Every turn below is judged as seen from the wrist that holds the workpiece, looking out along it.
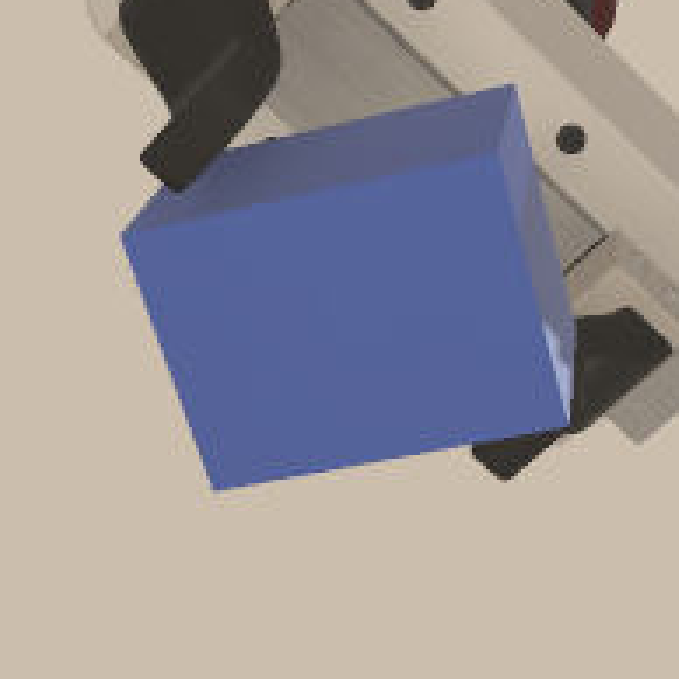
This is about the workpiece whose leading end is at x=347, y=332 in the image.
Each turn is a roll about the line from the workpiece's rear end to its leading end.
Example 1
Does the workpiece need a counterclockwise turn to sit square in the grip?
no
